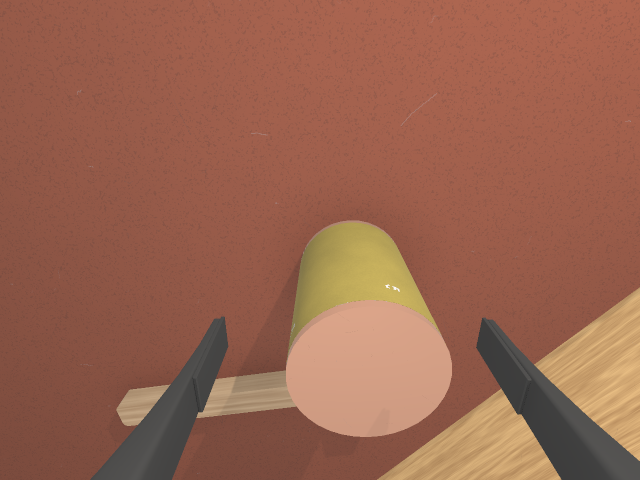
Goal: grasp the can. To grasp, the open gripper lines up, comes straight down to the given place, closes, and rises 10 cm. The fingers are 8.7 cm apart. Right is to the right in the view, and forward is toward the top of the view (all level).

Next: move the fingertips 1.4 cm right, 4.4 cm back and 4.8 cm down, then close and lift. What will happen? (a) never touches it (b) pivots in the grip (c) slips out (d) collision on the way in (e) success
e
